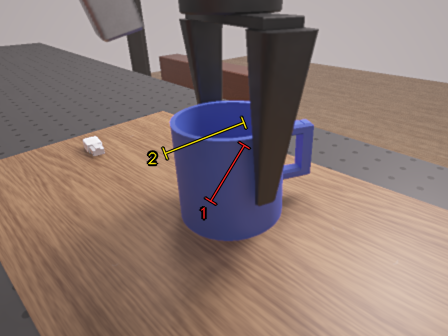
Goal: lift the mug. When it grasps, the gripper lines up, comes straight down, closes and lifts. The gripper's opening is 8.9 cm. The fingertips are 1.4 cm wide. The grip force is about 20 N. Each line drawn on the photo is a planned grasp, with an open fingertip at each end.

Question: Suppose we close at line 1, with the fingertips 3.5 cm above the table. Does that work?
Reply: Yes.
